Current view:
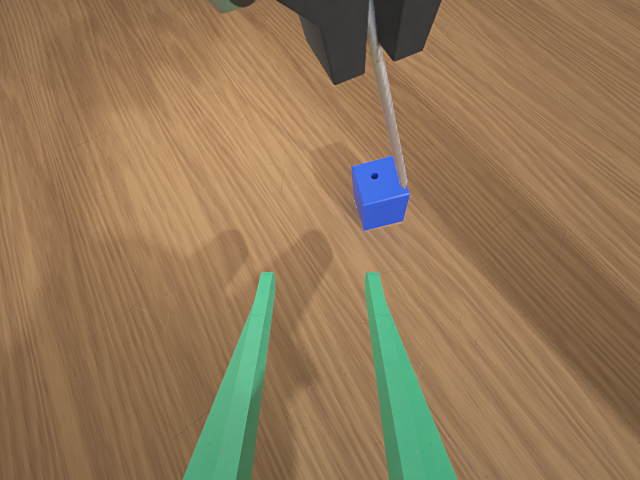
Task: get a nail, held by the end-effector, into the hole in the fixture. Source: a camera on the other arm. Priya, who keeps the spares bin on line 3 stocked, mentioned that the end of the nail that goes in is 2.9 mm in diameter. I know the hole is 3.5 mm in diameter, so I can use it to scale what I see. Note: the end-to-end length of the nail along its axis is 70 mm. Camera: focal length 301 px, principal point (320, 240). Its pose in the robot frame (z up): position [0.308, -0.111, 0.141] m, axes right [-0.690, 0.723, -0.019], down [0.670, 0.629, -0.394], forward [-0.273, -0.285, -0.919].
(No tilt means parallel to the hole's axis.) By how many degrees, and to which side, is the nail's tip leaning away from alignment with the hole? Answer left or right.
13 degrees, right
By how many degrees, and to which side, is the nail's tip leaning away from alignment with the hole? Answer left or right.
13 degrees, right
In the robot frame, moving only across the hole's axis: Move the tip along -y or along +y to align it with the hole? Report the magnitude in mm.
18.9 mm -y
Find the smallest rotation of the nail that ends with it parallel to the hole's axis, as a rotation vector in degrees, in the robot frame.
[-11, -6, 1]
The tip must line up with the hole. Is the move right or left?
Left
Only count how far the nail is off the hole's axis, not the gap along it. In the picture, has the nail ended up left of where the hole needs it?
No
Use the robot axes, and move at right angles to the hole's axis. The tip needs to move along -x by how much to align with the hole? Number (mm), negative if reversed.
+6.3
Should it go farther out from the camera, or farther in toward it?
Farther out from the camera, 15.5 mm.
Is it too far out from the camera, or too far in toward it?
Too far in toward the camera, 15.5 mm.
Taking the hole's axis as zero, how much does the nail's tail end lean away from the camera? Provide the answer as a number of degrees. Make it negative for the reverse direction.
+1
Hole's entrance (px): (374, 176)
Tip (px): (404, 188)
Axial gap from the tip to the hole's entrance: 16.8 mm
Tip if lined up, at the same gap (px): (375, 152)
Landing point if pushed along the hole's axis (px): (400, 209)
